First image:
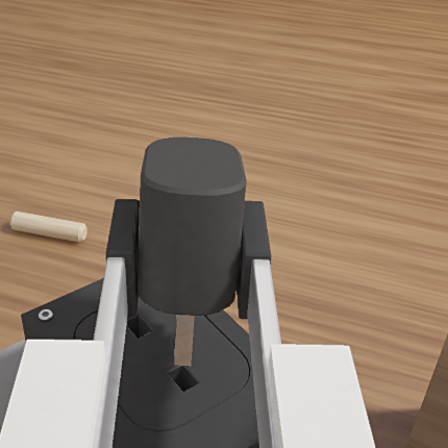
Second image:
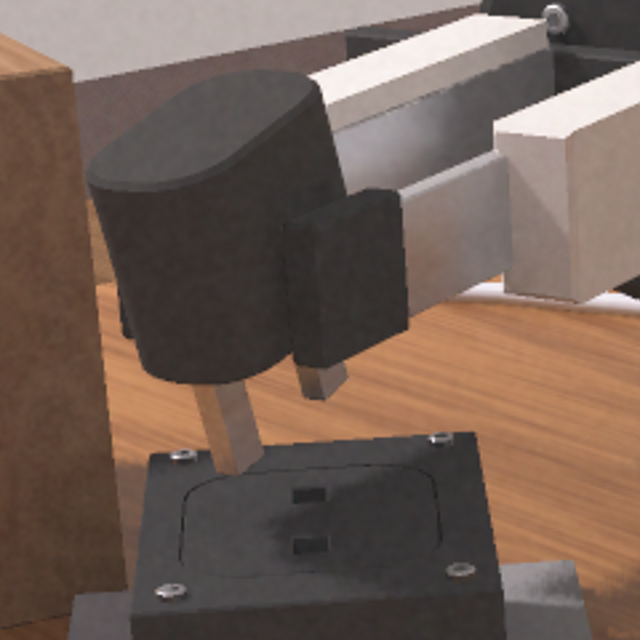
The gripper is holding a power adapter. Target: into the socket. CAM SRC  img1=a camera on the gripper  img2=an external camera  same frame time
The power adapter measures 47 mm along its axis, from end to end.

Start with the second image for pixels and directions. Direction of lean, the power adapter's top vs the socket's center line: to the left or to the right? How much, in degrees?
9 deg left
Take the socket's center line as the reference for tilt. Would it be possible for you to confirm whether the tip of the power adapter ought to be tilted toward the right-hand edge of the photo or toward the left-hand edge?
It ought to be tilted toward the left-hand edge.
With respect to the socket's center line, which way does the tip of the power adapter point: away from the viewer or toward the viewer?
away
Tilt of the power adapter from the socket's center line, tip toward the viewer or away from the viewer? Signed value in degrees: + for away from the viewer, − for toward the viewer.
9
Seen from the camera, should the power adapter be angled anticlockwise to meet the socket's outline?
Yes
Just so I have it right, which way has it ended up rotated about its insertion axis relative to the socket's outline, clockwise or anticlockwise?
Clockwise
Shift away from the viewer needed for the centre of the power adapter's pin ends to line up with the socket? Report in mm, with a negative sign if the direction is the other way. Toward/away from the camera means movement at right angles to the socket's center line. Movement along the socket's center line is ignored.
-6.9
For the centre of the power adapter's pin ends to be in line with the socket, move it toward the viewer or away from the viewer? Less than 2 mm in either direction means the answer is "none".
toward
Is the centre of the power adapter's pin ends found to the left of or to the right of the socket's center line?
left
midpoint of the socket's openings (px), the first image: (159, 350)
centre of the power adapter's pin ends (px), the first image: (182, 333)
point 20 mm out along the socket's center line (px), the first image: (159, 297)
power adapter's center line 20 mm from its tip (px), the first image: (187, 264)
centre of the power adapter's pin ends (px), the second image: (284, 428)
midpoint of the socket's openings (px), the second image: (310, 518)
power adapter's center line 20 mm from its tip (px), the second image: (251, 304)
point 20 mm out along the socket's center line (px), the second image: (299, 383)
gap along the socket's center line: 11.5 mm
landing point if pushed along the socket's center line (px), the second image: (291, 504)
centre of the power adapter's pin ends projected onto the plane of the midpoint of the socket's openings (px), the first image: (182, 362)
